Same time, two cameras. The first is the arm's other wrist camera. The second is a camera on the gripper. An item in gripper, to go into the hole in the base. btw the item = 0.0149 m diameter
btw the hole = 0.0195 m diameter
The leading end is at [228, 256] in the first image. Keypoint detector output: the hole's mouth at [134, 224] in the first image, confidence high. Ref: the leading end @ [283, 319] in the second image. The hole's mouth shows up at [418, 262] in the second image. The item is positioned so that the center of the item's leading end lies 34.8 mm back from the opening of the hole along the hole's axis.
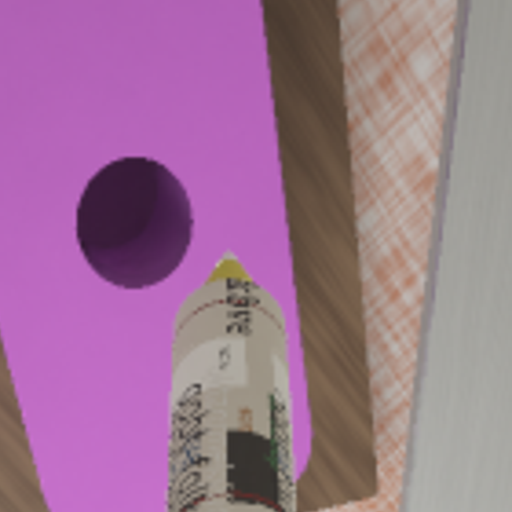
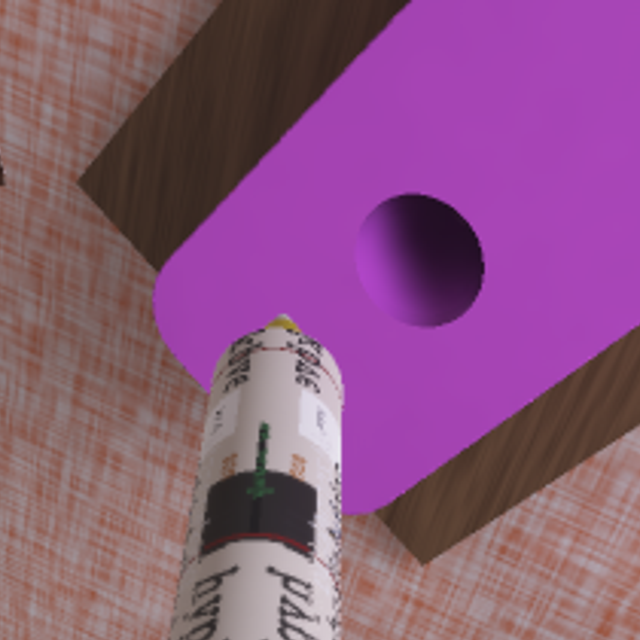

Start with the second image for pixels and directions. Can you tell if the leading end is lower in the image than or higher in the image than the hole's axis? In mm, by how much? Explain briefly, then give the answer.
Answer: Leading end at [283, 319], hole at [418, 262]
Gap along the axis ≈ 34.8 mm
Pushed straight in, it lands at [381, 216]
Its miss has a component of 39.5 px toward the top of the picture
Scale that way ≈ 6.89 px/mm
Offset = 39.5 / 6.89 = 5.7 mm
=> 5.7 mm higher
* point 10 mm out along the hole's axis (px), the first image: [144, 236]
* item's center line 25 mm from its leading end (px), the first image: [229, 359]
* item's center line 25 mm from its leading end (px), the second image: [274, 415]
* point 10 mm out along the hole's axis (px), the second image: [394, 290]
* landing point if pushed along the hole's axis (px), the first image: [183, 214]
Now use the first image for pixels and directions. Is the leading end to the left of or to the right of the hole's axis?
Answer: right
